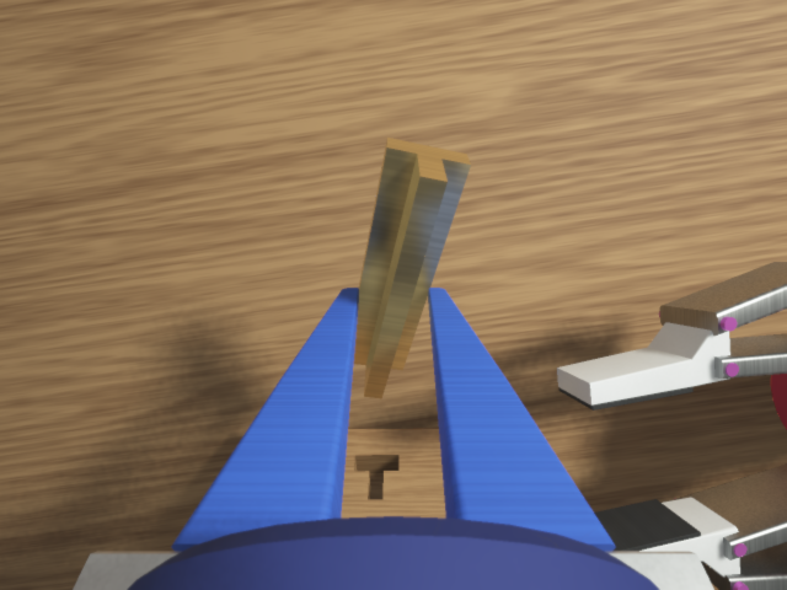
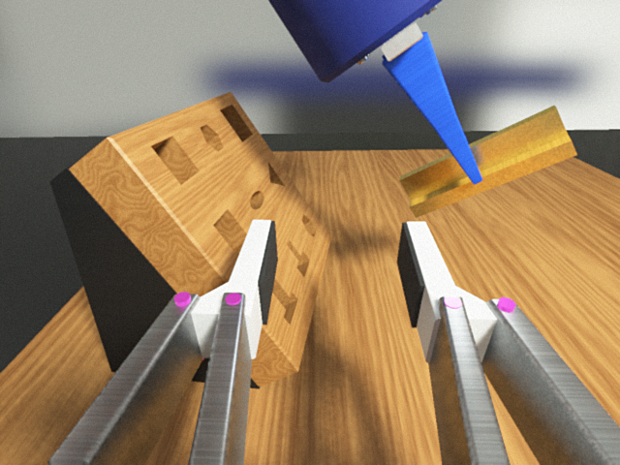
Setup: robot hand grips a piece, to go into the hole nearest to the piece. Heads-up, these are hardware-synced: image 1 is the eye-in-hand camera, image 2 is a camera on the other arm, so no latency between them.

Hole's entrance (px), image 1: (376, 476)
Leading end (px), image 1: (373, 373)
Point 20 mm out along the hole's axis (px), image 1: (374, 454)
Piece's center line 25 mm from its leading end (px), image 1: (387, 321)
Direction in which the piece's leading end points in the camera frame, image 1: [-0.20, 0.76, 0.61]
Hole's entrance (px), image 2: (297, 255)
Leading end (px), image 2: (408, 193)
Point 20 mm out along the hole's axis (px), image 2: (324, 242)
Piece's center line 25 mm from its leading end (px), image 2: (452, 175)
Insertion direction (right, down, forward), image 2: [-0.82, 0.44, 0.36]
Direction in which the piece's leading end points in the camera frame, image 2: [-0.77, 0.34, 0.54]
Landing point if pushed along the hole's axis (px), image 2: (294, 253)
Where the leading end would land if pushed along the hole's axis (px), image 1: (380, 482)

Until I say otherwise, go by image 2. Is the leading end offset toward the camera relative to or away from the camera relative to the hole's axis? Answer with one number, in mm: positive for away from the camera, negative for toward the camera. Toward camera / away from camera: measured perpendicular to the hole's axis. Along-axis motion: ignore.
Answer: -2.9

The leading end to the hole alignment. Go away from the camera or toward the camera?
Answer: Away

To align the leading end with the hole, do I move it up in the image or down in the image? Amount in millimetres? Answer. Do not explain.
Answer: 2.3 mm down

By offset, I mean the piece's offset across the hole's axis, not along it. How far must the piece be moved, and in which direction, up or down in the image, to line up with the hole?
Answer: 2.3 mm down

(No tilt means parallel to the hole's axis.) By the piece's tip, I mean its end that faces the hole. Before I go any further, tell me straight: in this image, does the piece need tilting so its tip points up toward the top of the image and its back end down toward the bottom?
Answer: No

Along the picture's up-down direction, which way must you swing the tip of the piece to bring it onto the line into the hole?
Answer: Downward

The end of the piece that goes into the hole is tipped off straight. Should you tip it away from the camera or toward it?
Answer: toward

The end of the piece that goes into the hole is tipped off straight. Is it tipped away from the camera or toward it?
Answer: away

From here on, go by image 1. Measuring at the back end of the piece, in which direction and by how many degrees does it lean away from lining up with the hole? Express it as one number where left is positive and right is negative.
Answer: -11.9°

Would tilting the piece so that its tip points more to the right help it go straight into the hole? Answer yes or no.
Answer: yes

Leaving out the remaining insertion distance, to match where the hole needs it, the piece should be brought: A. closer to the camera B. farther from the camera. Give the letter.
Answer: B

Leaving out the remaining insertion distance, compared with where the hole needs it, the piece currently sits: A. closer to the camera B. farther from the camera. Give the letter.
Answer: A
